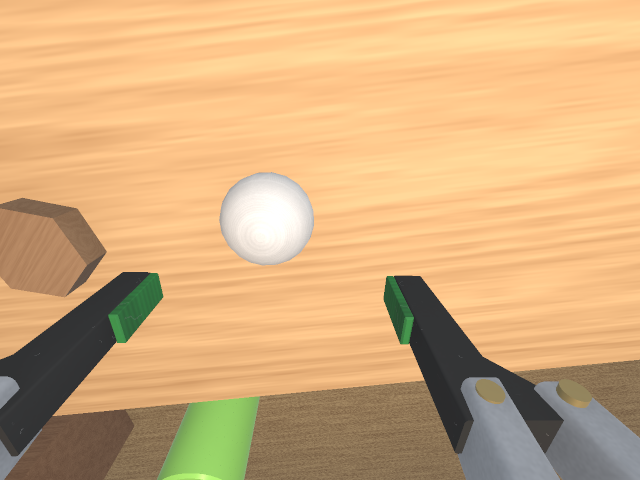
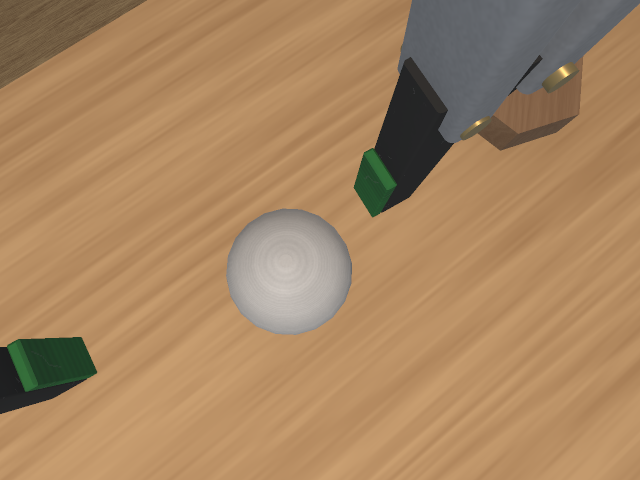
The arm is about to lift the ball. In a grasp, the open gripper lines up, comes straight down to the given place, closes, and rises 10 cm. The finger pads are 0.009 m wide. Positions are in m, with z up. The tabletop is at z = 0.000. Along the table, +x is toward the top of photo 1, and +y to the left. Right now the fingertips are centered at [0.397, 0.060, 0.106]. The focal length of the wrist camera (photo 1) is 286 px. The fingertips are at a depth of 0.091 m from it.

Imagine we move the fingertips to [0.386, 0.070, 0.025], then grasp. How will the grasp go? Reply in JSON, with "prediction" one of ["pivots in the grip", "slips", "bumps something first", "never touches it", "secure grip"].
{"prediction": "secure grip"}
